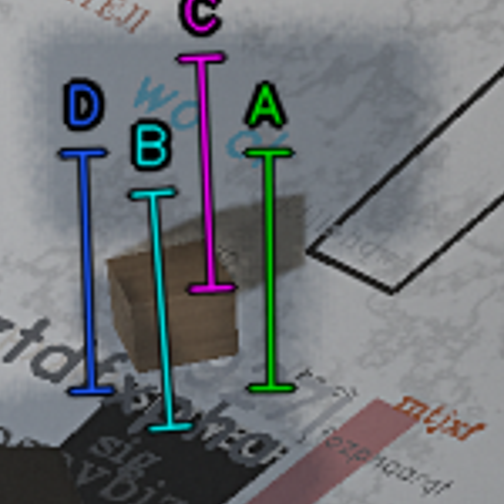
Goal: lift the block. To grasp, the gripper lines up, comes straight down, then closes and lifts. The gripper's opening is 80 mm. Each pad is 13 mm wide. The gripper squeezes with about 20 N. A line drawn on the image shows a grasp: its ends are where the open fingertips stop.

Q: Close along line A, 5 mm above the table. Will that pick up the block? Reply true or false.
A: false
